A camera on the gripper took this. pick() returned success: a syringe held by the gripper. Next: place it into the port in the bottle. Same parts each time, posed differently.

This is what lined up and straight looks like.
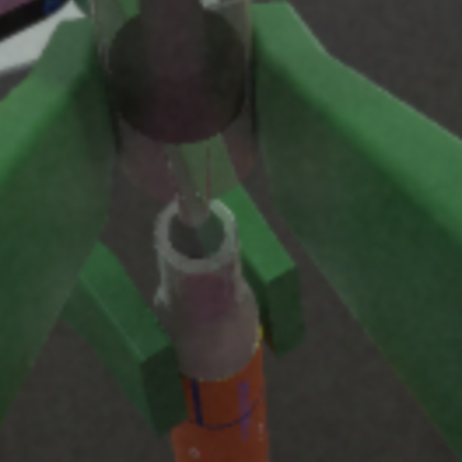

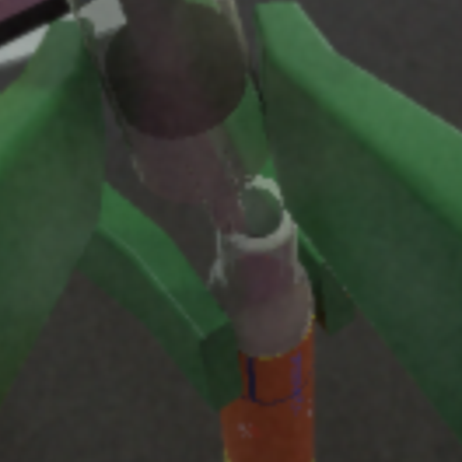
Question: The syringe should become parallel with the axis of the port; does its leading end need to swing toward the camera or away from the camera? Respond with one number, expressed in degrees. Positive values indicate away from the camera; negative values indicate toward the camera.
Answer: +5

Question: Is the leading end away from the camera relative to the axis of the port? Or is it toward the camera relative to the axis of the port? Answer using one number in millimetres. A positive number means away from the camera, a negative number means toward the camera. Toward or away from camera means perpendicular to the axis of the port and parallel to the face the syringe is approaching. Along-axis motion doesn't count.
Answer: -6

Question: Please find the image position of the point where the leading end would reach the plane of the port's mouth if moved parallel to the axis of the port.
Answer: (231,251)

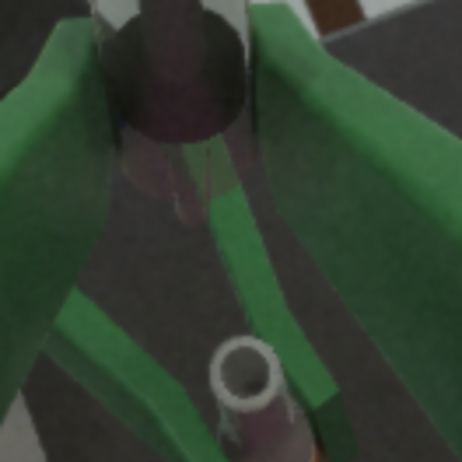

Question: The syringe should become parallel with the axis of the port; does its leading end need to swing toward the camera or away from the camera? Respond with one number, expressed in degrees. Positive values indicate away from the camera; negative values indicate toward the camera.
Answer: -2

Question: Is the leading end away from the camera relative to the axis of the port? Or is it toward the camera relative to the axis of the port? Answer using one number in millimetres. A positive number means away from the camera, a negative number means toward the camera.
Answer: -1

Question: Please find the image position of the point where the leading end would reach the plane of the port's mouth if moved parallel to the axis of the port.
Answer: (245,379)

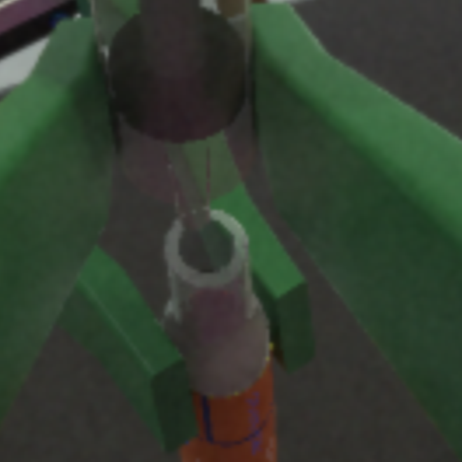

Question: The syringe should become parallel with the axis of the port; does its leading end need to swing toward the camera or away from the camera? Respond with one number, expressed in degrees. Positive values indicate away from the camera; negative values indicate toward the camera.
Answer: 0

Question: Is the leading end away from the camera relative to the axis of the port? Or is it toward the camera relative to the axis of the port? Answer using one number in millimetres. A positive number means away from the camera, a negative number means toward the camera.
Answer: +1

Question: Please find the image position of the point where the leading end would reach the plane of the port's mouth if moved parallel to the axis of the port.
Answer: (197,242)

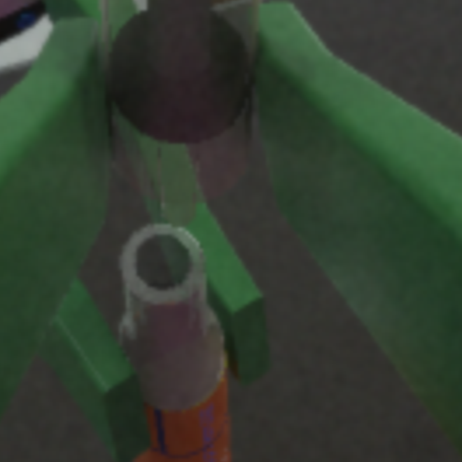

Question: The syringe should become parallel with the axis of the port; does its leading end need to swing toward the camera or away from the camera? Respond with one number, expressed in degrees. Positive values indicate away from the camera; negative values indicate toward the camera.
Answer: 0

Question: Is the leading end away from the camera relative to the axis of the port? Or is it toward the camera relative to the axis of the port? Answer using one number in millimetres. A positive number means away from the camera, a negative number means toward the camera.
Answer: +3

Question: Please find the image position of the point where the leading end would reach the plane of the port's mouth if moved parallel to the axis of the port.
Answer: (180,240)
